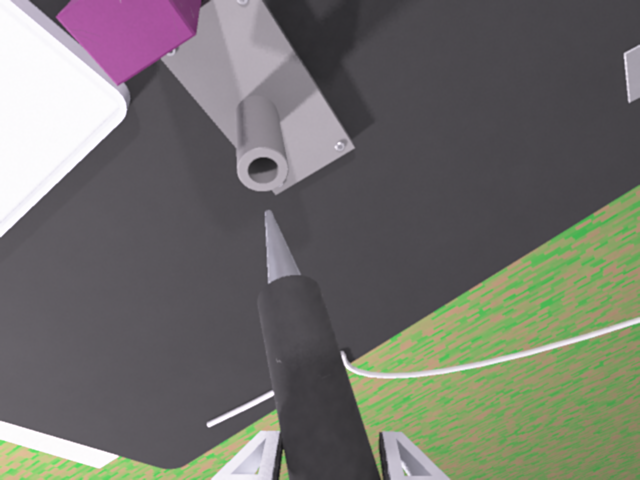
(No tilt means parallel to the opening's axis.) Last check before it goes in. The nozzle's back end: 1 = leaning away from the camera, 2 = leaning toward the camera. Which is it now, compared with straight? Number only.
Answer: 1
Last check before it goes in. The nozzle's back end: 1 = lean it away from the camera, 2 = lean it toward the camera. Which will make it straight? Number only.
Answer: 2
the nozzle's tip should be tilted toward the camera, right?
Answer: no
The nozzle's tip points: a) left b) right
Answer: a
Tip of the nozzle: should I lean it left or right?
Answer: Right.
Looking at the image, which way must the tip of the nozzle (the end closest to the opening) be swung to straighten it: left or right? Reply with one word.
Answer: right
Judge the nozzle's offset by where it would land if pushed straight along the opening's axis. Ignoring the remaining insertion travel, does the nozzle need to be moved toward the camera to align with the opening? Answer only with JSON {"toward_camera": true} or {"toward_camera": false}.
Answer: {"toward_camera": true}
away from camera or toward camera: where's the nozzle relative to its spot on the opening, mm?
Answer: away from camera, 4 mm
